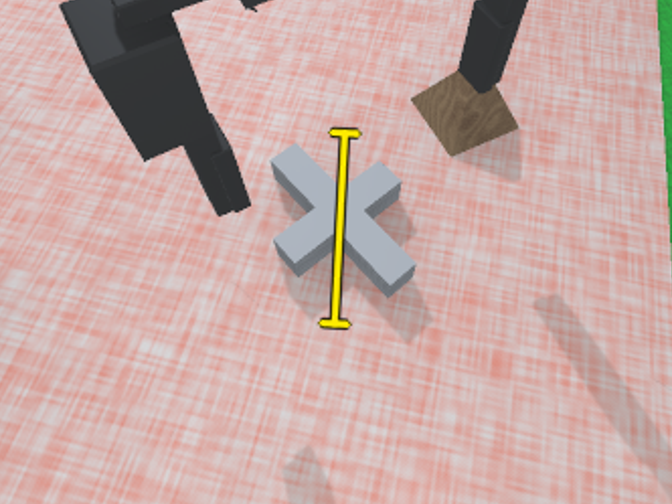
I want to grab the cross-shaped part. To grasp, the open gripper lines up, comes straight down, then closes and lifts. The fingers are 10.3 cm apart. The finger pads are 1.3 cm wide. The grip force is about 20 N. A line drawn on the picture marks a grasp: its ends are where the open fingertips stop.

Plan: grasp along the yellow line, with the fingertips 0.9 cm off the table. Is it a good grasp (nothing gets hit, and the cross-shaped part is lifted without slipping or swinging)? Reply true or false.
true
